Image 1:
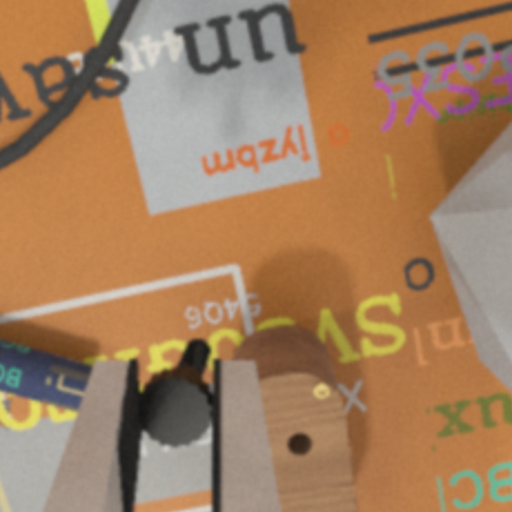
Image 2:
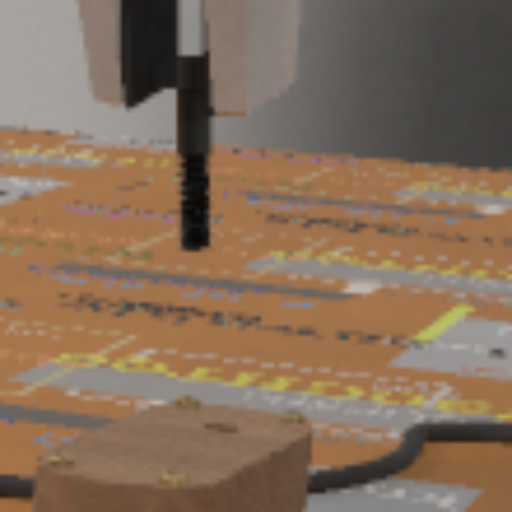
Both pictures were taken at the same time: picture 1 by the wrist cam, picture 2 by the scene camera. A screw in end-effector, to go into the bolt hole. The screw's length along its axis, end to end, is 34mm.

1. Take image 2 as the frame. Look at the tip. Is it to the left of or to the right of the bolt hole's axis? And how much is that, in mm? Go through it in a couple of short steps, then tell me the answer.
Tip at (195, 249), bolt hole at (222, 428)
Gap along the axis ≈ 23.7 mm
Pushed straight in, it lands at (182, 378)
Its miss has a component of 43.5 px to the left
Scale that way ≈ 5.96 px/mm
Offset = 43.5 / 5.96 = 7.3 mm
=> 7.3 mm left
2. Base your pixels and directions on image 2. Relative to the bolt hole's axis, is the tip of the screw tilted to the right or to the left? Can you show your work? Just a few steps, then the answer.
Tip at (195, 249)
30 mm back along its center line: (194, 80)
If it were straight, that would be at (211, 80)
The difference has a component of 17.3 px to the left
At about 5.83 px/mm, that's 17.3 / 5.83 = 3.0 mm
Its rear end leans asin(3.0 / 30) = 6° that way, so its tip points to the right
=> right
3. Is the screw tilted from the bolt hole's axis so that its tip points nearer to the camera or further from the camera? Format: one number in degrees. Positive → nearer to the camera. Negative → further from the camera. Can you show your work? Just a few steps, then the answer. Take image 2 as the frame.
If it were straight, the screw would be seen about 82° from end-on
It's seen about 85° from end-on
Its rear end leans 85 - 82 = 3° further from the camera, so its tip points nearer to the camera
=> 3
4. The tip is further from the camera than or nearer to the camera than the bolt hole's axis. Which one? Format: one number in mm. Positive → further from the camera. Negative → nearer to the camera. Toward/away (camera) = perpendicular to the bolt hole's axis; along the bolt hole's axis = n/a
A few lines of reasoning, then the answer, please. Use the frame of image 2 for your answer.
Image 2: tip at (195, 249), bolt hole at (222, 428)
Image 1: tip at (198, 350), bolt hole at (299, 444)
Let g be the gap along the axis, d the offset away from image 2's camera, and s the offset to the right in image 2
s ≈ -7.3 mm
In image 2 it looks 31.5 mm out along the axis: 0.98 g + 0.2 d = 31.5
In image 1 it looks -24.0 mm out along the axis: 0.44 g - 0.86 d - 0.24 s = -24.0
Solving: g = 23.6 mm, d = 42.0 mm
=> 42.0
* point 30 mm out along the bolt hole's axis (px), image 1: (310, 501)
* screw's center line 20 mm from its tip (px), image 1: (184, 384)
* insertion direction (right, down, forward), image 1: [0.00, -0.37, 0.93]
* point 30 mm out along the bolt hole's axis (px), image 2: (239, 249)
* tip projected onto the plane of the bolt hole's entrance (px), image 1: (200, 316)
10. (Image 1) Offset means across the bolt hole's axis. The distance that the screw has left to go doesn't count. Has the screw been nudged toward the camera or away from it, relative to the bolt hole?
Toward it
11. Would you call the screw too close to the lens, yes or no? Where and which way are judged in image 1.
Yes
